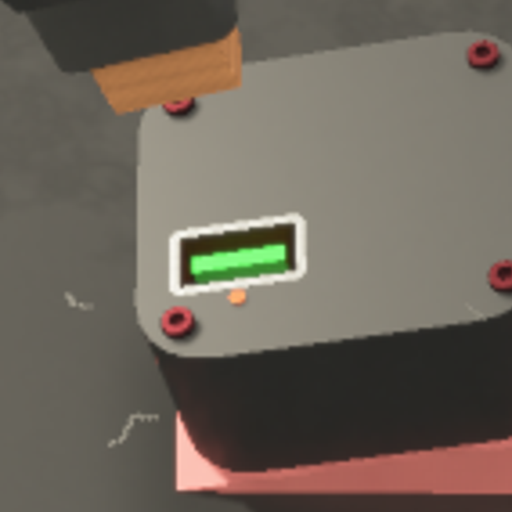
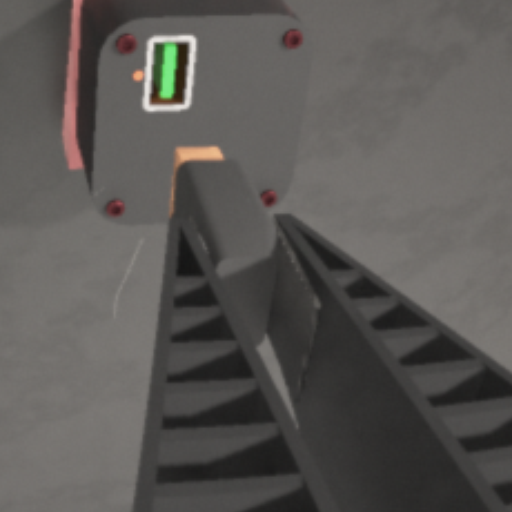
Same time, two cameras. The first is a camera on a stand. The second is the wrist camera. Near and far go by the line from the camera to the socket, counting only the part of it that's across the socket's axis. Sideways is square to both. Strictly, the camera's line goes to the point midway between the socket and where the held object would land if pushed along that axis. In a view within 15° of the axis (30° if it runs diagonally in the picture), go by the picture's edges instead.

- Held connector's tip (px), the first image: (179, 75)
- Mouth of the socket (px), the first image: (237, 254)
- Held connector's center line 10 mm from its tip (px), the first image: (147, 19)
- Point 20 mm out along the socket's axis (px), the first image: (201, 153)
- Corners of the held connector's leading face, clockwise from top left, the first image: (117, 62), (241, 35), (242, 88), (116, 115)
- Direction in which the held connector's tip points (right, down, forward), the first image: [0.29, 0.51, 0.81]
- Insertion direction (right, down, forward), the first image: [0.19, 0.58, 0.80]
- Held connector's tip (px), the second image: (192, 184)
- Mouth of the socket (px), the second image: (169, 73)
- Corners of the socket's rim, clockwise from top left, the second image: (153, 41), (190, 40), (184, 104), (148, 106)
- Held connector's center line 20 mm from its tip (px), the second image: (217, 244)
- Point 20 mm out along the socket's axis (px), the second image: (193, 121)
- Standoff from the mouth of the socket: 38.5 mm
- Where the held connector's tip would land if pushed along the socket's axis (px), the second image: (148, 82)
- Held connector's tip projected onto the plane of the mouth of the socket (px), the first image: (251, 281)

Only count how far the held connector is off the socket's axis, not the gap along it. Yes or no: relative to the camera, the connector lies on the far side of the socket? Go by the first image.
No

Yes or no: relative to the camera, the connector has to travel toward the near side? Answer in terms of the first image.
No

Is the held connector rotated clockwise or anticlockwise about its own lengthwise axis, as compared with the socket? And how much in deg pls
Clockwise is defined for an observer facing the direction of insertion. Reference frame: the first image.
1° clockwise

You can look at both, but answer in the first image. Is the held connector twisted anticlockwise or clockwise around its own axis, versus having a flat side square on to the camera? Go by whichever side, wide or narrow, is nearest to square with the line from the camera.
Clockwise

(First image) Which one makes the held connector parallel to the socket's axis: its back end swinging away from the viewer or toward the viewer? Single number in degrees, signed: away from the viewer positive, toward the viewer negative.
2

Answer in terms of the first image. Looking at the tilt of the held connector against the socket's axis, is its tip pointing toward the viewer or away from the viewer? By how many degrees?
2° away

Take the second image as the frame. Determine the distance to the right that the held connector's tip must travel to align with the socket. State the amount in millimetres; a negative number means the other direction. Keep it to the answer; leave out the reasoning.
4.8

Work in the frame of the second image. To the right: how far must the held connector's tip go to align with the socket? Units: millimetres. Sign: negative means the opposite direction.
4.8
